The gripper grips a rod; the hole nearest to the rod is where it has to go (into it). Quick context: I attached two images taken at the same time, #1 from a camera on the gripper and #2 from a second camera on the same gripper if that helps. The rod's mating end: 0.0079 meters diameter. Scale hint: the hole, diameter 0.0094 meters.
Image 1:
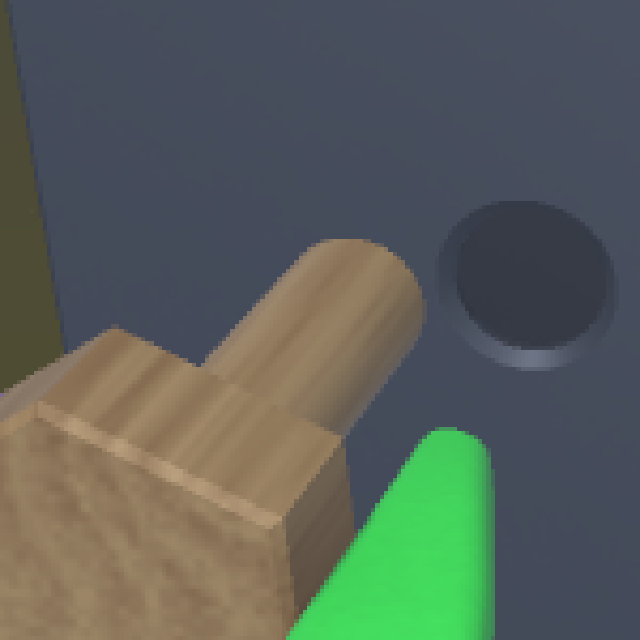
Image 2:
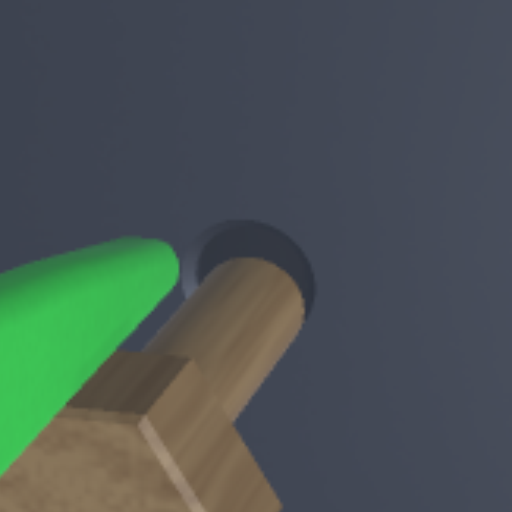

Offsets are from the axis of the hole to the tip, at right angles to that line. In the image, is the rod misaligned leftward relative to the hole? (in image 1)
Yes
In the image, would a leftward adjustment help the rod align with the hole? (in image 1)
No
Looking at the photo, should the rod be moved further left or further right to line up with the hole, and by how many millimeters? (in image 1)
Further right, 5 mm
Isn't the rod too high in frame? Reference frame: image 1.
Yes
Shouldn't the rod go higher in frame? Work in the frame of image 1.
No
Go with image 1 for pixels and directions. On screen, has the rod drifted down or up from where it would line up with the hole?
Up
